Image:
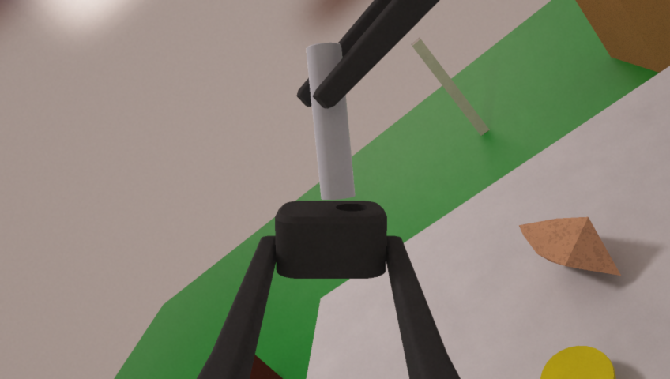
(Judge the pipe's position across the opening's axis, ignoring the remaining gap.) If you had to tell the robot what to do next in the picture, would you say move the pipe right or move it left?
I'd say move it right.
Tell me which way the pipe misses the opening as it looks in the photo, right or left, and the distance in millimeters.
Left, 4 millimeters
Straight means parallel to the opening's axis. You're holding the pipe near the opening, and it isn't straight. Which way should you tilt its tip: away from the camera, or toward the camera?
away
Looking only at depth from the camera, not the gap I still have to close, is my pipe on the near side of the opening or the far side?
It's on the near side.
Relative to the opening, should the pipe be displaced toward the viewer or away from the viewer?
Away from the viewer
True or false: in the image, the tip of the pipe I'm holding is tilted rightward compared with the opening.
True
